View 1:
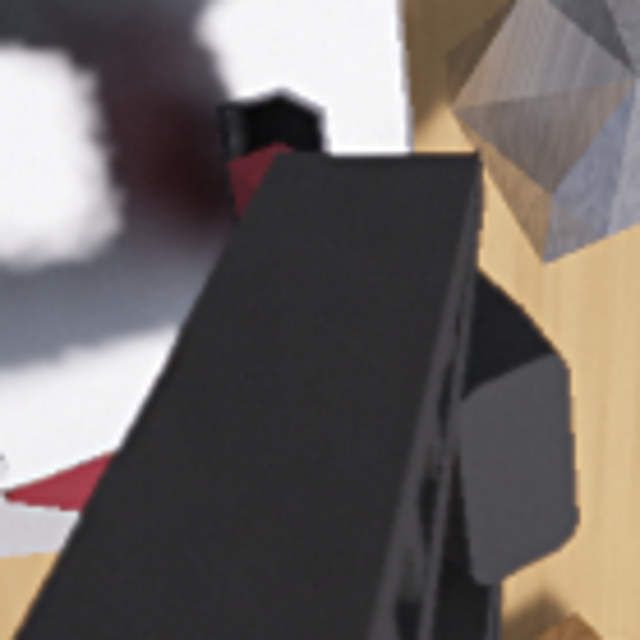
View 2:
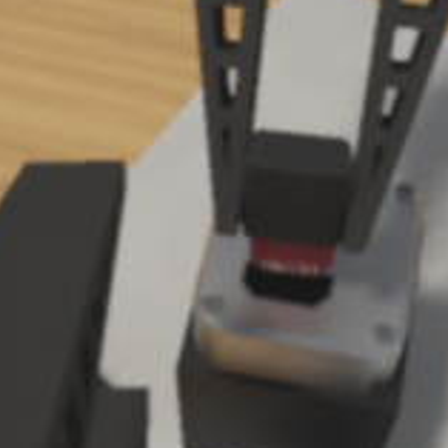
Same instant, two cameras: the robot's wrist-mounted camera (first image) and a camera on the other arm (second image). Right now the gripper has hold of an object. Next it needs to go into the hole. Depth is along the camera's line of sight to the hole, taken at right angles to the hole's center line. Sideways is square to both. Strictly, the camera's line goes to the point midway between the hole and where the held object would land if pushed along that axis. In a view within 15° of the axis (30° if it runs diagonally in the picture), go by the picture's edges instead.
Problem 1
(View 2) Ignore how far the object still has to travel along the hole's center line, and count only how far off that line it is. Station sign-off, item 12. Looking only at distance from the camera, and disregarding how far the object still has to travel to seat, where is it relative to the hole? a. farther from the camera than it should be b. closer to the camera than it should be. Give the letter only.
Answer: a
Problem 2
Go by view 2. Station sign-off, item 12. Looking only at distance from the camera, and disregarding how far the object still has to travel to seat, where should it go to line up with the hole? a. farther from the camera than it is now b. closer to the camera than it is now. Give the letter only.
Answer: b
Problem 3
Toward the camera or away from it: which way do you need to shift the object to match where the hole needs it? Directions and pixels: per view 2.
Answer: Toward
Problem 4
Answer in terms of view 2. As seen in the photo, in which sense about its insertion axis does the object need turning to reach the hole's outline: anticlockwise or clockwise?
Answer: clockwise
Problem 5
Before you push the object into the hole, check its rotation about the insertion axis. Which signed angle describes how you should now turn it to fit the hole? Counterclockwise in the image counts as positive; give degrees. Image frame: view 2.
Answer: -2°
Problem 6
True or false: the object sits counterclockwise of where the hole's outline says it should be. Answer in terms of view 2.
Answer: True.
